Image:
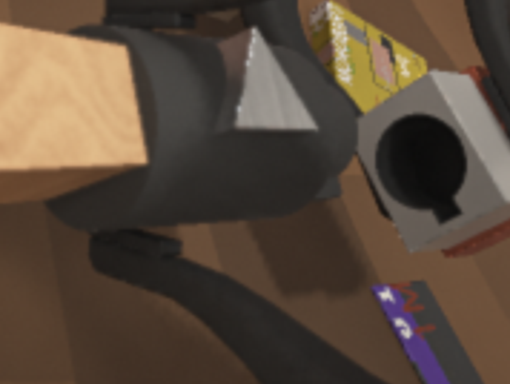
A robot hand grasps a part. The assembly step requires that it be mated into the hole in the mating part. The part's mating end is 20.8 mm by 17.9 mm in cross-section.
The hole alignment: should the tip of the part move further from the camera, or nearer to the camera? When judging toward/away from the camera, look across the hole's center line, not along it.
Nearer
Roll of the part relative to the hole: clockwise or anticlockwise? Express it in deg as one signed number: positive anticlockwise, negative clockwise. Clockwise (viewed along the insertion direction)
-14
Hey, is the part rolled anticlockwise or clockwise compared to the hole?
Clockwise
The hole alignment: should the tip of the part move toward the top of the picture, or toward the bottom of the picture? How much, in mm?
4.7 mm down
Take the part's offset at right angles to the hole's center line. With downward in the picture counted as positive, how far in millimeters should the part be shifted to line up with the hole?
+4.7 mm
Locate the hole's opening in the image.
(418, 161)
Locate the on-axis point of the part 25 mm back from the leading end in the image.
(218, 130)
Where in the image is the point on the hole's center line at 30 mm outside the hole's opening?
(326, 160)
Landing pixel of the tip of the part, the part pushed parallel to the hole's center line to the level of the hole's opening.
(396, 136)
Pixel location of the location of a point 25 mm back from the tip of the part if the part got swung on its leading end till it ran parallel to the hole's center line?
(221, 127)
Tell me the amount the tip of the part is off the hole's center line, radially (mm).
6.5
